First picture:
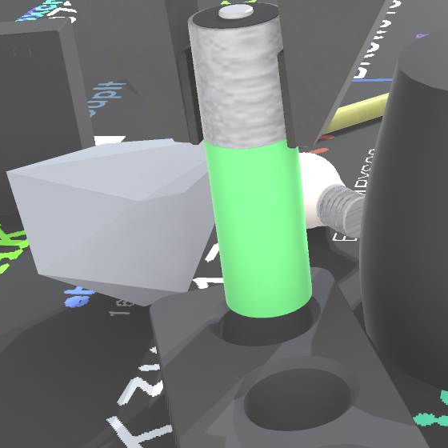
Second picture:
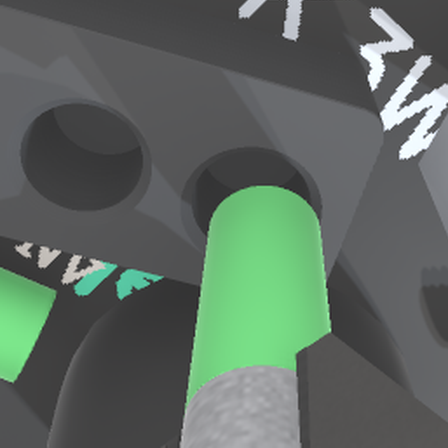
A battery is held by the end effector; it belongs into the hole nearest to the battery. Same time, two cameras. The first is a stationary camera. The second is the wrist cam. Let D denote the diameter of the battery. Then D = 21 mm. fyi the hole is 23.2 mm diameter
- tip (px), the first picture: (269, 296)
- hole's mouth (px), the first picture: (264, 315)
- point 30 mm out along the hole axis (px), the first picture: (249, 203)
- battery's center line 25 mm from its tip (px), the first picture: (258, 203)
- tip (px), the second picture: (264, 232)
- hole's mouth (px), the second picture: (251, 209)
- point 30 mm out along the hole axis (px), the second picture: (247, 320)
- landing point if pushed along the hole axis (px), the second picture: (264, 223)
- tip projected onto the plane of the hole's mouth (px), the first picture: (270, 306)
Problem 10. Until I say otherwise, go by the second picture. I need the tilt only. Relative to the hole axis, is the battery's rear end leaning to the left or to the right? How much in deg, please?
0°
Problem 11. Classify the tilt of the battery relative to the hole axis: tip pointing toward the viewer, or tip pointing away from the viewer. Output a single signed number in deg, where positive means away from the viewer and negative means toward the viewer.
0
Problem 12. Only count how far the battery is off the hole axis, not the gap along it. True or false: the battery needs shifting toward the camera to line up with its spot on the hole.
True
